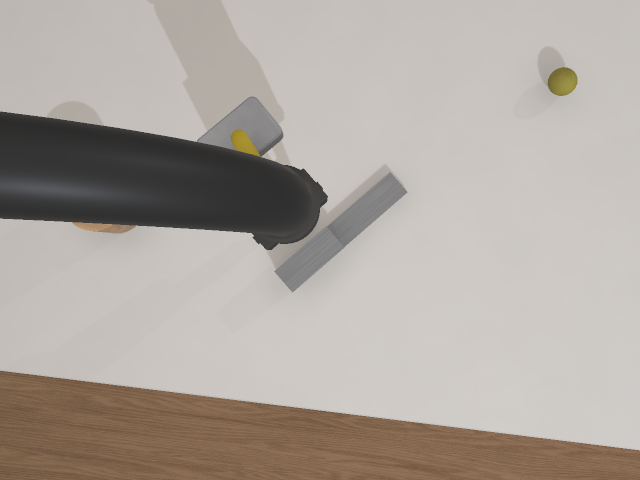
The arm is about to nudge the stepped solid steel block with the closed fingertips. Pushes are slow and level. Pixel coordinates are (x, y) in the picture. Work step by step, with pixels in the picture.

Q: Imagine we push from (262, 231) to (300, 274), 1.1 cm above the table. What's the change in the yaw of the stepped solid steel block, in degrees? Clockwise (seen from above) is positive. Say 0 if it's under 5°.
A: Center of mass: (323, 247)
Looking along the push, its line passes 4.0 cm right of the center of mass.
Pushing on the right turns it counterclockwise.
Answer: -19
